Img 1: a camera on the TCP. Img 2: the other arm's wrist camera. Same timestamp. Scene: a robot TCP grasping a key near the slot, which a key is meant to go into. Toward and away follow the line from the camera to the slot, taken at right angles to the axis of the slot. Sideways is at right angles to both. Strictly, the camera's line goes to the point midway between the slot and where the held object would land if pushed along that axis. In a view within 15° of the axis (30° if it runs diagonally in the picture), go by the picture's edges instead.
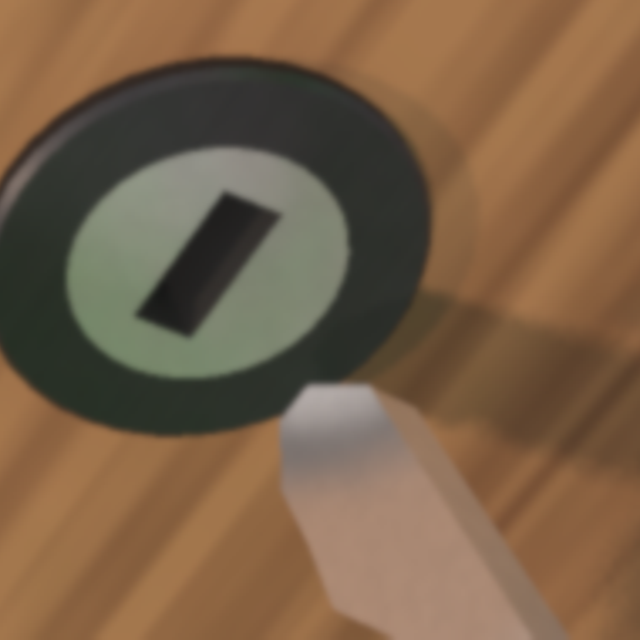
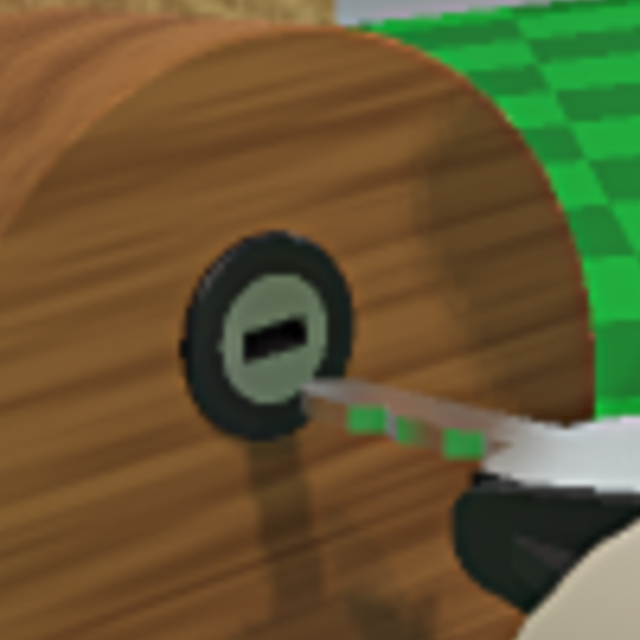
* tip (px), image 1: (316, 414)
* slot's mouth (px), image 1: (206, 265)
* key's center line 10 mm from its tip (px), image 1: (408, 568)
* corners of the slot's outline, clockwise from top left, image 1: (223, 189), (283, 213), (190, 339), (132, 316)
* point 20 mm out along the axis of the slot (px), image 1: (365, 573)
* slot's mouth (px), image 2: (274, 338)
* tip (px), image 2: (308, 394)
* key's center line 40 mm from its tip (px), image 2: (607, 468)
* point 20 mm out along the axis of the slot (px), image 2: (401, 371)
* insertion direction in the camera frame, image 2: [-0.55, -0.26, 0.80]
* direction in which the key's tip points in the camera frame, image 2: [-0.58, -0.24, 0.78]
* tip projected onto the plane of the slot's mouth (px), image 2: (267, 382)
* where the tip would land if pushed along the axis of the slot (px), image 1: (265, 318)
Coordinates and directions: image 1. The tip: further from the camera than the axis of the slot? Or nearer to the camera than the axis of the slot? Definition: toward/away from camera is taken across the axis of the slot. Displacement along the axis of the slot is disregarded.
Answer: further
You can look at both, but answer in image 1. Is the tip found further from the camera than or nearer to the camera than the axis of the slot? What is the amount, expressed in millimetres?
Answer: further, 4 mm
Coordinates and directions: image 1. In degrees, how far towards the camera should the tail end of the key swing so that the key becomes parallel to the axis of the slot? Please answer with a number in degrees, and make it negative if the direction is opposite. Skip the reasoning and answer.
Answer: -1.4
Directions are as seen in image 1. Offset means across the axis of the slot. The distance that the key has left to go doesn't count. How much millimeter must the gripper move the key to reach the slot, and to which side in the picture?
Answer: 1 mm to the left
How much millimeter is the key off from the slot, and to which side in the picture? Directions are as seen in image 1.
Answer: 1 mm to the right
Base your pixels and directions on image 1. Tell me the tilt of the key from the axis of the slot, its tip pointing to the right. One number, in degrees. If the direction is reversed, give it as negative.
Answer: -1.9
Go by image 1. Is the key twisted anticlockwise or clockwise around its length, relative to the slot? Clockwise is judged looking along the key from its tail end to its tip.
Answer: clockwise
